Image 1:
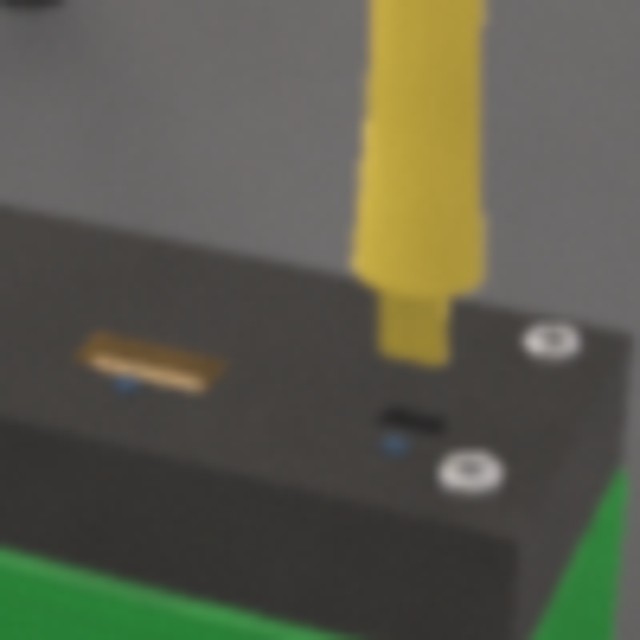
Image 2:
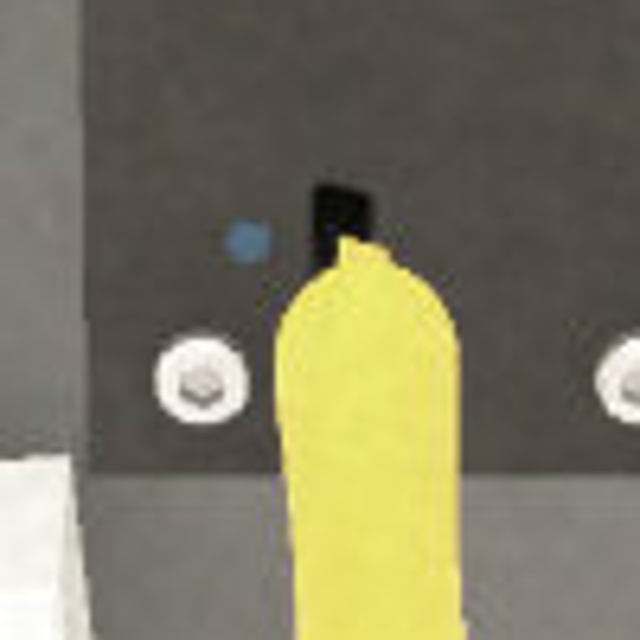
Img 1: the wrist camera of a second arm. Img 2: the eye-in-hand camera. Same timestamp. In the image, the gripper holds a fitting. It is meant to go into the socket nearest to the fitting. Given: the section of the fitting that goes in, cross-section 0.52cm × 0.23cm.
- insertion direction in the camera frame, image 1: [-0.02, 0.87, 0.49]
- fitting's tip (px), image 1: (415, 352)
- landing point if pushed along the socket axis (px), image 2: (359, 231)
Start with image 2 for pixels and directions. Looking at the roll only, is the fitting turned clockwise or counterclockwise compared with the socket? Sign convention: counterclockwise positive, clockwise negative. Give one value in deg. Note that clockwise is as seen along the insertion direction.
-1
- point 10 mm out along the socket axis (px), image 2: (347, 342)
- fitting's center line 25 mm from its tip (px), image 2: (377, 588)
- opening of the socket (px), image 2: (342, 239)
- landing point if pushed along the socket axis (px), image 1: (413, 414)
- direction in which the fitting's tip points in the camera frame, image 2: [0.00, -0.31, 0.95]
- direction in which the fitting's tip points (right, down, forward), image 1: [-0.02, 0.87, 0.49]
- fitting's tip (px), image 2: (362, 287)
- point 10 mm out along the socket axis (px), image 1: (418, 308)
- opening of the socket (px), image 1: (414, 419)
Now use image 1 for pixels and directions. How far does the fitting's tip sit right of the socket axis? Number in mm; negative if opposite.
0
